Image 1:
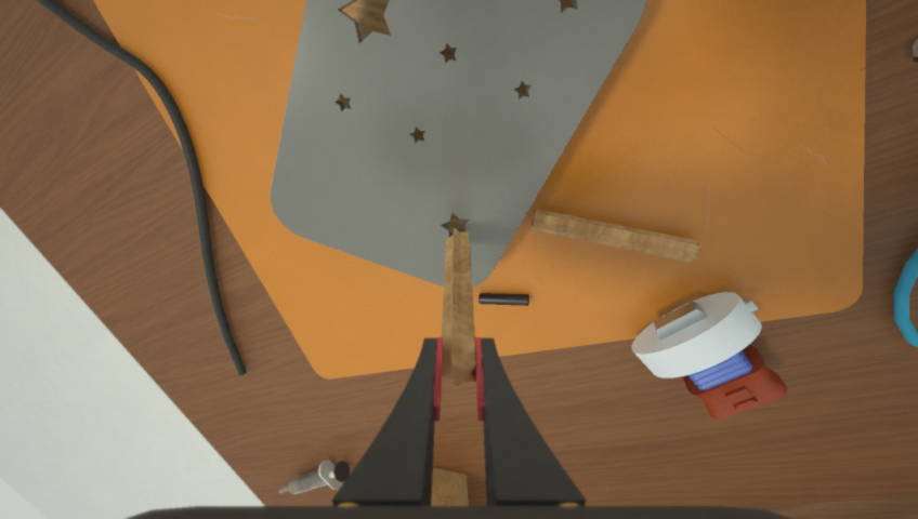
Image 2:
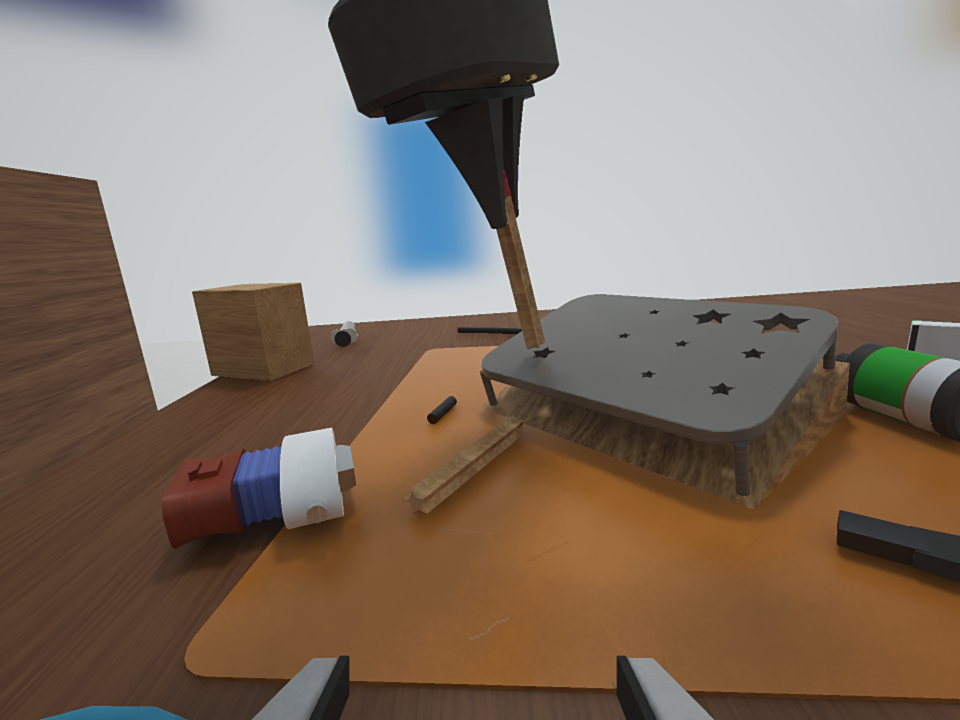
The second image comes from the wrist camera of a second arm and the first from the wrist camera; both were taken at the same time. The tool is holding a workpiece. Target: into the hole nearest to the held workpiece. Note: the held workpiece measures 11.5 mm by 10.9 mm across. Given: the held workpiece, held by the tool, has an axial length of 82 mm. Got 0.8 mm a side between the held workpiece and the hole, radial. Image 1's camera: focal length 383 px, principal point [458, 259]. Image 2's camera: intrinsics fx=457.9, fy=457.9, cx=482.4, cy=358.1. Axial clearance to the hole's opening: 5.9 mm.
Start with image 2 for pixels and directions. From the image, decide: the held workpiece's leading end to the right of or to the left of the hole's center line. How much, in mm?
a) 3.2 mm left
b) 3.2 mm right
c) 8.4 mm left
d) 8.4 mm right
a
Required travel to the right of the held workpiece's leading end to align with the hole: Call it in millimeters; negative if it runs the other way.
3.2
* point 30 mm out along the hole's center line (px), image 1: [455, 260]
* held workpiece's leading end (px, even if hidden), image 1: [458, 237]
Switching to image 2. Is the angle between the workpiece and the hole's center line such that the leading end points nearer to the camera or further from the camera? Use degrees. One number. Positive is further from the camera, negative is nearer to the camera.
0
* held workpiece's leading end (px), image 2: [535, 345]
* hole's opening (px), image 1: [456, 226]
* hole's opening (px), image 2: [542, 353]
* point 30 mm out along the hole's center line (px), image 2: [531, 304]
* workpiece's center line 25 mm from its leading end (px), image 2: [525, 305]
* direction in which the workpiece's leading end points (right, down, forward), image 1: [0.00, -0.53, 0.84]
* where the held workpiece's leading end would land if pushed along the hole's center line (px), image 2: [537, 354]
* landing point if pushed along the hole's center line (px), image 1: [458, 232]
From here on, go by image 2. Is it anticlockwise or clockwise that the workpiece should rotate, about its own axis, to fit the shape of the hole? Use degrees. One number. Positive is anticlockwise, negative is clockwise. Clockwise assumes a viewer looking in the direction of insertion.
-11
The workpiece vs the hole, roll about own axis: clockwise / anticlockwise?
anticlockwise
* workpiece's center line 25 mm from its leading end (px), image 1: [459, 267]
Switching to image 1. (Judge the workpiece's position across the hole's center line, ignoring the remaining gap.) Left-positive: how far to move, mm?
1.3 mm
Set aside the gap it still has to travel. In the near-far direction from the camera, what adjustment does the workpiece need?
Move it nearer the camera.
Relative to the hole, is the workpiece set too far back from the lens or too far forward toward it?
Too far back from the lens, 2.9 mm.
